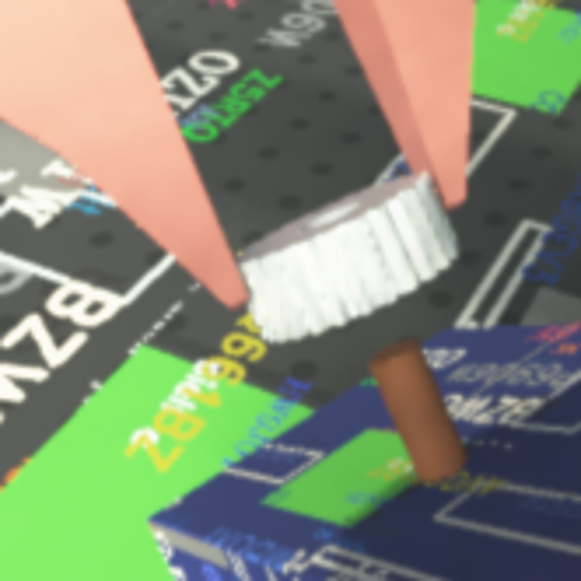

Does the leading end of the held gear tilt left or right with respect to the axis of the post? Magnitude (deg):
Right, 1 degree
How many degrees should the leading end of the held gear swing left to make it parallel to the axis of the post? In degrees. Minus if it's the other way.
1
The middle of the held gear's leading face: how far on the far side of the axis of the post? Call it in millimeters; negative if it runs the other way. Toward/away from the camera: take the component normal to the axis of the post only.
-18
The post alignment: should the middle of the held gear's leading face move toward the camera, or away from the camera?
Away
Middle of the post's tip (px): [392, 351]
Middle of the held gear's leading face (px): [361, 291]
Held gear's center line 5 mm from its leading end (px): [345, 254]
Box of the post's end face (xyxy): [370, 340, 415, 362]
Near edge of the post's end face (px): [395, 356]
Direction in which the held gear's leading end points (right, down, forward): [0.40, 0.91, 0.13]
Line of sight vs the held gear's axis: 79 degrees
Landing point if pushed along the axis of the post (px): [403, 386]
